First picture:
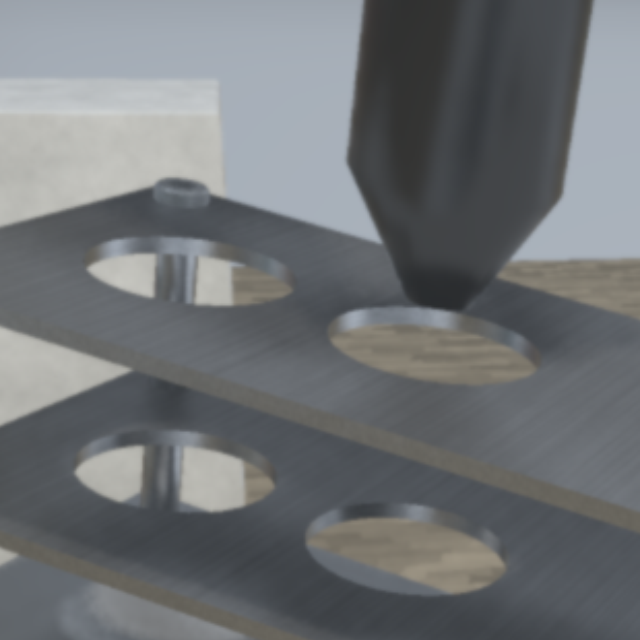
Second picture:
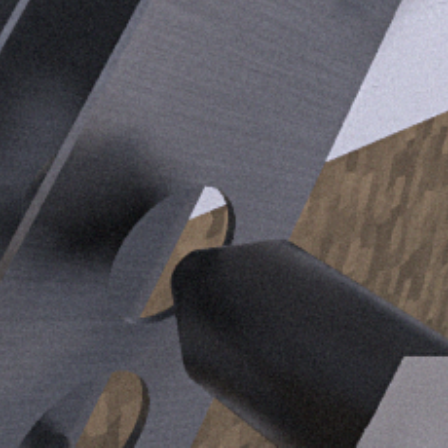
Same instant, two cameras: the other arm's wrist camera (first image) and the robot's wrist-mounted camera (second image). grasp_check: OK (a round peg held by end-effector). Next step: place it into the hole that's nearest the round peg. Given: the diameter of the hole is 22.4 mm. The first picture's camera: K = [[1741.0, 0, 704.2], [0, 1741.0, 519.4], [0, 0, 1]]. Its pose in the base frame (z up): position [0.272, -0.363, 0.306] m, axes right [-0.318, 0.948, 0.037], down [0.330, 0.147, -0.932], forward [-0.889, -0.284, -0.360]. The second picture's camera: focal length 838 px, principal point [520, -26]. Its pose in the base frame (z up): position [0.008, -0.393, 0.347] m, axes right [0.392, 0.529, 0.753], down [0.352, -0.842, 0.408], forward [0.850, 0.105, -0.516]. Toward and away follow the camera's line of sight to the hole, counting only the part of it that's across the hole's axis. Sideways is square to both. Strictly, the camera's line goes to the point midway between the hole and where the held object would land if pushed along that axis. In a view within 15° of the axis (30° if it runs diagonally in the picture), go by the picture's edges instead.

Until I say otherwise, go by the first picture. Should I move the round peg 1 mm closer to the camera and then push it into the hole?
Yes. It's already straight, so go ahead.
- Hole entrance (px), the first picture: [436, 343]
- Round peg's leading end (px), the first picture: [439, 299]
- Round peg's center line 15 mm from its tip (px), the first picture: [458, 157]
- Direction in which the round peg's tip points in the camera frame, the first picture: [-0.19, 0.90, 0.40]
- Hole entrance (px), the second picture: [176, 254]
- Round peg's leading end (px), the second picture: [190, 271]
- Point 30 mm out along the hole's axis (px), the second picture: [312, 348]
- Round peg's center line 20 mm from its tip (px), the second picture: [281, 334]
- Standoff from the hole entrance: 5 mm
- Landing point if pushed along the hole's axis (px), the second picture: [171, 258]
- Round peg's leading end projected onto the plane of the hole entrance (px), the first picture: [433, 341]

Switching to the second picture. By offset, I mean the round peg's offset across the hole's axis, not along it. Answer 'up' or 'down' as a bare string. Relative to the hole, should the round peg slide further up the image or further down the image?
up

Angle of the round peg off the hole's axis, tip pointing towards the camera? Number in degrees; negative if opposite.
0.0
